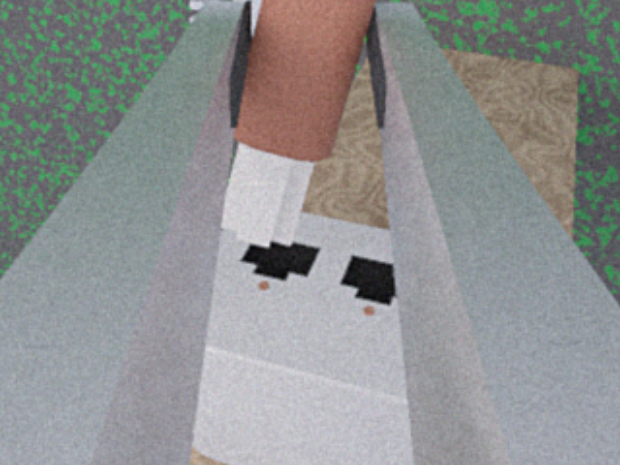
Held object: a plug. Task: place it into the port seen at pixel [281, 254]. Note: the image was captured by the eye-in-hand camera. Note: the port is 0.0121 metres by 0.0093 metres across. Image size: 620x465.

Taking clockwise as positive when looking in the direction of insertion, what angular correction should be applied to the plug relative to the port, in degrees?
14°

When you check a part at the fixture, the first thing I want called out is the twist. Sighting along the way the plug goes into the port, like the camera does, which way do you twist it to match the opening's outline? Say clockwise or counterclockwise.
clockwise

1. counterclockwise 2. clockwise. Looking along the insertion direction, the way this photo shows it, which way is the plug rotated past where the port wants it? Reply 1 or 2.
1

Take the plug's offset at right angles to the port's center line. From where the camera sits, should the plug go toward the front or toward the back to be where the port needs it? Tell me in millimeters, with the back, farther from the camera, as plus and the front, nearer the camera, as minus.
+15.9 mm

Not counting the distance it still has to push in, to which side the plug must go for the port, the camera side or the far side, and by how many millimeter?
To the far side, 15.9 mm.

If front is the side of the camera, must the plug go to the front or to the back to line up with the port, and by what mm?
To the back, 15.9 mm.

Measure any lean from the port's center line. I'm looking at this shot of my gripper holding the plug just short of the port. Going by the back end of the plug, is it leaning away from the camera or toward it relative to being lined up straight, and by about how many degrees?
Away from the camera, 10°

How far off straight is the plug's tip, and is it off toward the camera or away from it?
10°, toward the camera

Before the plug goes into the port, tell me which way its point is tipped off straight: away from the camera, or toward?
Toward

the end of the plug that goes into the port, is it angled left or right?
left

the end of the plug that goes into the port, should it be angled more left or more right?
right

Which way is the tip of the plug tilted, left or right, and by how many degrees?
Left, 15 degrees

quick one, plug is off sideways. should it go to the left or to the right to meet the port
to the right

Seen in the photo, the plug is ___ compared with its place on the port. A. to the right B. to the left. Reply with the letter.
B

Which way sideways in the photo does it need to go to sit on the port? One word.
right
